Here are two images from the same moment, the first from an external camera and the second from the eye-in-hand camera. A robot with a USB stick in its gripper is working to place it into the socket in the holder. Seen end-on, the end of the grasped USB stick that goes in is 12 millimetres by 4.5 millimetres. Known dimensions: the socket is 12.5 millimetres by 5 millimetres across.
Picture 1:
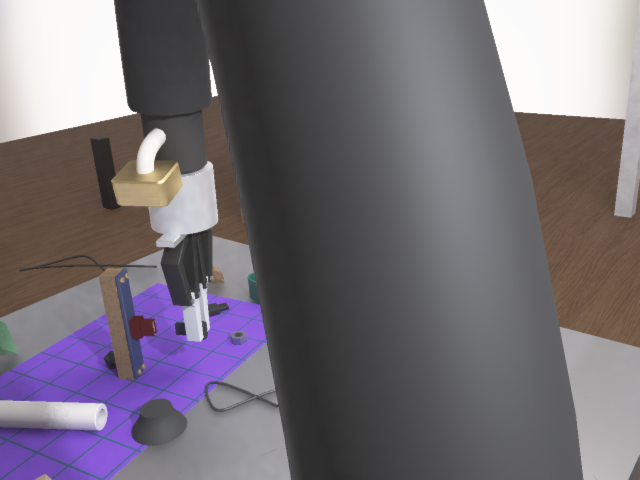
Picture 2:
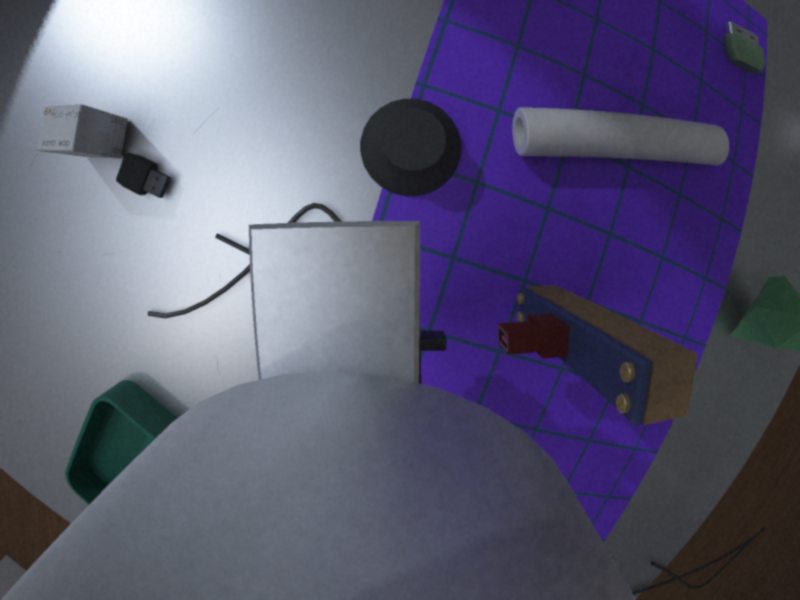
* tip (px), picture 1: (176, 328)
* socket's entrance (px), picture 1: (154, 327)
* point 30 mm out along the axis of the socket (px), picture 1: (183, 328)
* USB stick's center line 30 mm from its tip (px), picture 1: (204, 330)
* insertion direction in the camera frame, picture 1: [-0.99, 0.00, 0.16]
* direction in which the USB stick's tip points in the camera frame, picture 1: [-0.98, -0.04, 0.20]
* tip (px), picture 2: (445, 340)
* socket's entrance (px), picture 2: (503, 338)
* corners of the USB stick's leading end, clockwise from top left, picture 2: (443, 330), (446, 339), (446, 350), (443, 341)
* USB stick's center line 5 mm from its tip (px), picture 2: (431, 340)
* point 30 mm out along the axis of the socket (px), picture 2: (425, 343)
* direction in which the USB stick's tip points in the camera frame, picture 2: [1.00, 0.00, 0.00]
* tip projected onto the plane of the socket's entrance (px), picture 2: (503, 336)
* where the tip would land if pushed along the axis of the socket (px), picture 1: (154, 327)
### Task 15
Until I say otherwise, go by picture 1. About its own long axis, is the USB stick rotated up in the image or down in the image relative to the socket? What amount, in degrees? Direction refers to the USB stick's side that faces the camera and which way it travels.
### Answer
down, 1 degree
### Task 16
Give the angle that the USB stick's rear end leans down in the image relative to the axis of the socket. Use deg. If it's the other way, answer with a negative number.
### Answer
+3
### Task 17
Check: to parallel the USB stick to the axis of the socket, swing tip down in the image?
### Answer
yes
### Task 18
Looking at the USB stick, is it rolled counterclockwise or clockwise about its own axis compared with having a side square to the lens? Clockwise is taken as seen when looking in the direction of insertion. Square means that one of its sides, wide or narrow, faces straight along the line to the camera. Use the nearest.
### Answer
counterclockwise
